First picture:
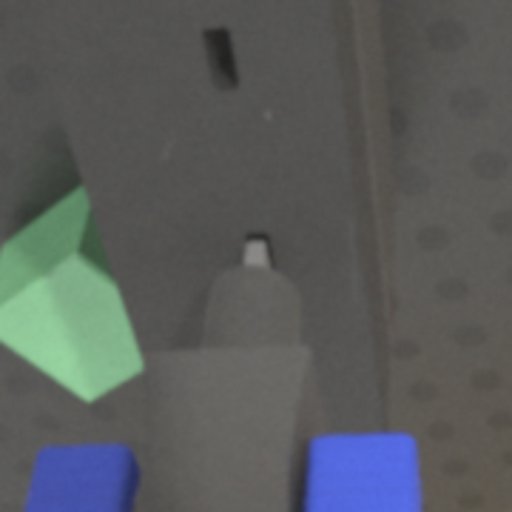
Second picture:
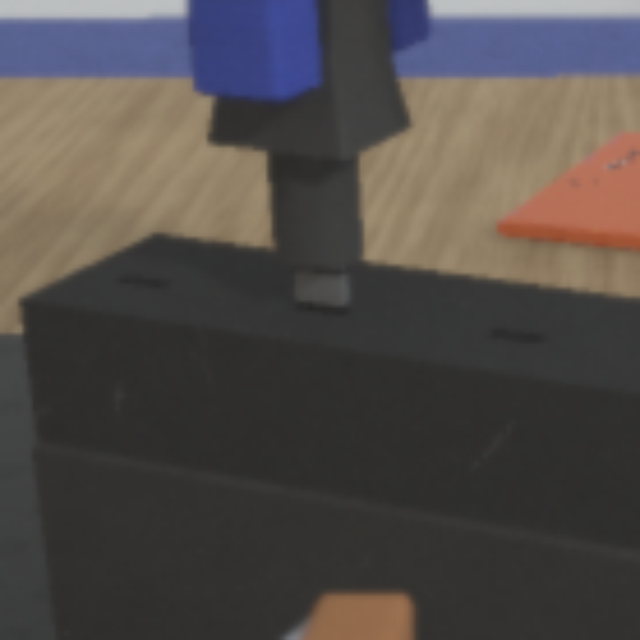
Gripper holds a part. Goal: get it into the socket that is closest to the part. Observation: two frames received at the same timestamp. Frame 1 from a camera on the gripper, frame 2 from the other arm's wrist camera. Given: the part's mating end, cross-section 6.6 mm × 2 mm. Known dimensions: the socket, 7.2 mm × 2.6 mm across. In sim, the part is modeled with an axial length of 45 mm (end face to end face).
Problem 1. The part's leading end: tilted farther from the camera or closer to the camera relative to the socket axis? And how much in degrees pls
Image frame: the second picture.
0 deg
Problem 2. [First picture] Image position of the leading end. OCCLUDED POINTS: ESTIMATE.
[260, 263]
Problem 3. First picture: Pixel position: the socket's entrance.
[261, 257]
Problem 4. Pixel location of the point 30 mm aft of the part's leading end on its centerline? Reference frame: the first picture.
[233, 490]
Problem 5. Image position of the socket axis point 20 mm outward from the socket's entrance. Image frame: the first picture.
[243, 399]
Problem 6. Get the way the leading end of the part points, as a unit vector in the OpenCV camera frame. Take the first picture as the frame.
[-0.01, -0.80, 0.60]
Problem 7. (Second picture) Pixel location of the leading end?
[322, 301]
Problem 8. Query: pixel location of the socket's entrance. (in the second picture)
[323, 308]
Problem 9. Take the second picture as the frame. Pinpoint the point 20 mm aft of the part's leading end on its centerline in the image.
[311, 142]
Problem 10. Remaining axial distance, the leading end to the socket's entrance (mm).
0.9 mm
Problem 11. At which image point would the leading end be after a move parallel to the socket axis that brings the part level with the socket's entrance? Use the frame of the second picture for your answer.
[323, 308]
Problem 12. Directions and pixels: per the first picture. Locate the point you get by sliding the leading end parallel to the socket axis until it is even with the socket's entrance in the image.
[261, 257]
